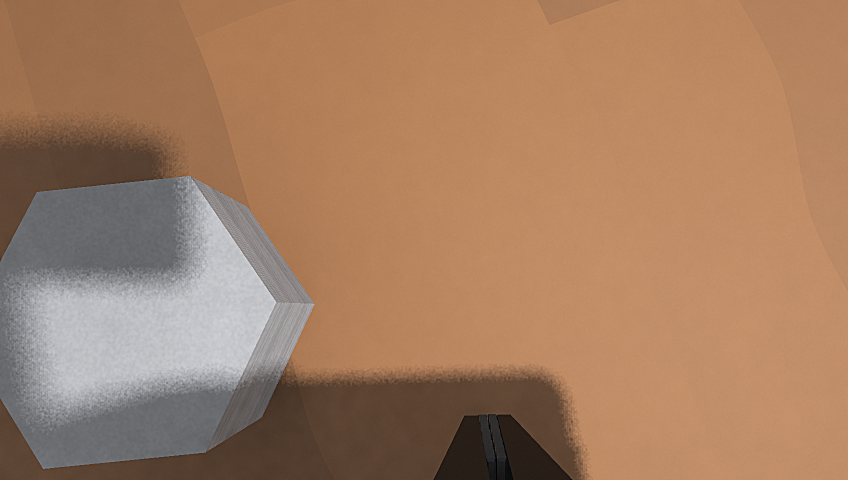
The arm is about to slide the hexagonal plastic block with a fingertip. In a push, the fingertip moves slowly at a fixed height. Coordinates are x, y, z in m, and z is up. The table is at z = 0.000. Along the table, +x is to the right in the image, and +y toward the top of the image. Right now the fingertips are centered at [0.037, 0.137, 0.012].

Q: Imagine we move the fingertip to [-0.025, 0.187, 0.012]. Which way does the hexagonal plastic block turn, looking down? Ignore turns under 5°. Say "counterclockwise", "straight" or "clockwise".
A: counterclockwise

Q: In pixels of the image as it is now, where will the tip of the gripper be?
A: [212, 218]

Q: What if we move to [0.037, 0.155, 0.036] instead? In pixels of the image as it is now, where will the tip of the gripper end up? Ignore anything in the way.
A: [497, 374]
